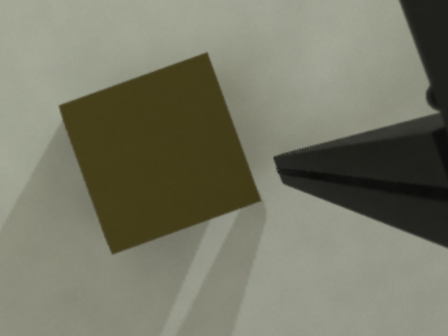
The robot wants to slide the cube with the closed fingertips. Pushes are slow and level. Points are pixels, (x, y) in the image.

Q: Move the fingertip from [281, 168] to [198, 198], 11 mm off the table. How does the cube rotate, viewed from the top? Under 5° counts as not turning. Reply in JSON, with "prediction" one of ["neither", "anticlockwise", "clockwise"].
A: {"prediction": "clockwise"}
